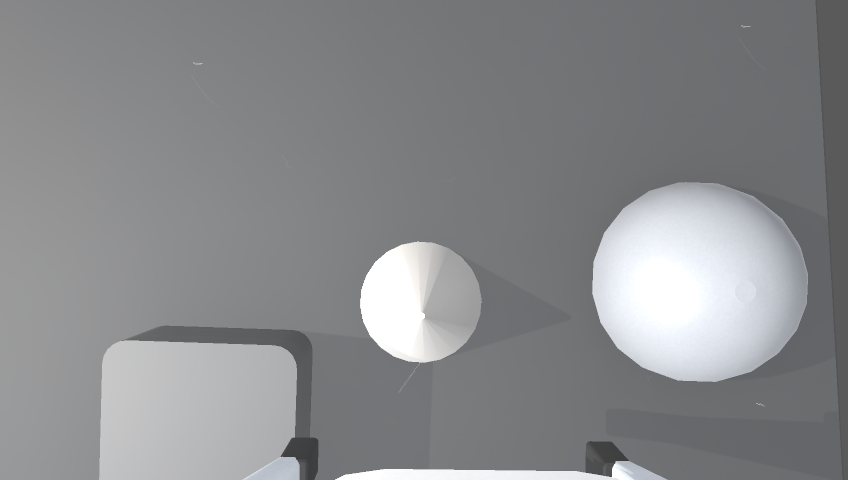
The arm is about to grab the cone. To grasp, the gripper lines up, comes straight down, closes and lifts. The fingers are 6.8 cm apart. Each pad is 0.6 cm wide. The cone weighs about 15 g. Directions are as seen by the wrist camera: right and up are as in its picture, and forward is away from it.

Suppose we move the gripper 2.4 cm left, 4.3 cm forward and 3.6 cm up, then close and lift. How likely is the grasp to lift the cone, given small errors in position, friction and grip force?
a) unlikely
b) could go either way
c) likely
b
